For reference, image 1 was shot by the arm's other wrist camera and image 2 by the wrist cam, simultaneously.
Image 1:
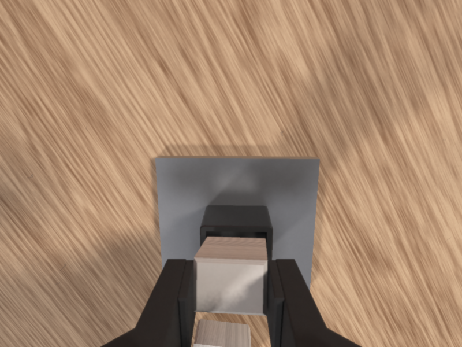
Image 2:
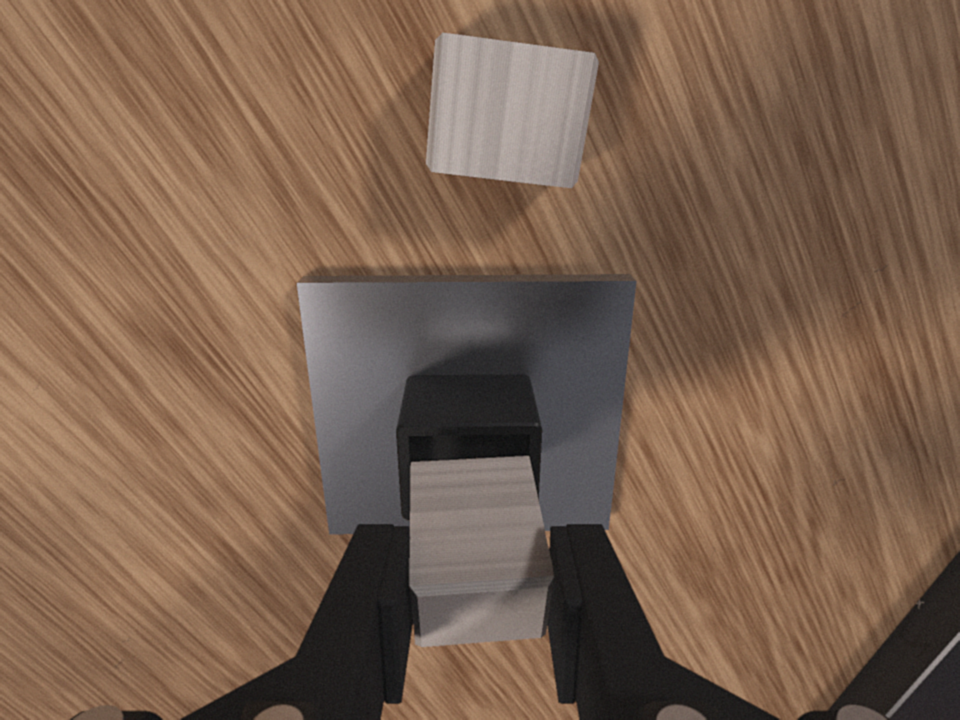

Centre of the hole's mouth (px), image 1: (236, 253)
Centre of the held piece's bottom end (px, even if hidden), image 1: (236, 258)
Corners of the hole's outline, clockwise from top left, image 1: (205, 231), (267, 232), (265, 274), (206, 273)
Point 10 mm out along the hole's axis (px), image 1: (236, 269)
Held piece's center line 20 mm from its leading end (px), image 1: (230, 282)
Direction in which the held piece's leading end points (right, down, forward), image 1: [0.09, -0.04, 1.00]
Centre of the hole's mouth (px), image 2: (469, 474)
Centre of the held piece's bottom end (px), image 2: (469, 485)
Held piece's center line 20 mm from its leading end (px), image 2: (480, 594)
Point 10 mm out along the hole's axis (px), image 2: (470, 512)
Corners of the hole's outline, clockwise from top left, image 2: (408, 435), (530, 434), (527, 510), (412, 512)
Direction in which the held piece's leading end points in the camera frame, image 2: [-0.09, -0.59, 0.81]
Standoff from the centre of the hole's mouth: 3 mm
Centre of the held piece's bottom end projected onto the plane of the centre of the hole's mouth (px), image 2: (469, 474)
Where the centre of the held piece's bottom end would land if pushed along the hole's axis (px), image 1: (236, 253)
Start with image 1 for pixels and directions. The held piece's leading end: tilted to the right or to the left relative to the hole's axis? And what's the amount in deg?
Right, 4°
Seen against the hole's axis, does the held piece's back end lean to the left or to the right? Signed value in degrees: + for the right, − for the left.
-4
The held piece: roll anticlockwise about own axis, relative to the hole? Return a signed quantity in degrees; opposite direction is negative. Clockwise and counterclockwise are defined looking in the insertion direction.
0
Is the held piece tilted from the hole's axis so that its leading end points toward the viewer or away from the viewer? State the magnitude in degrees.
Away, 12°
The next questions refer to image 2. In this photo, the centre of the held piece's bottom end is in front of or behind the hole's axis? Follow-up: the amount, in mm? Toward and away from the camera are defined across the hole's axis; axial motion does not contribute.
0 mm
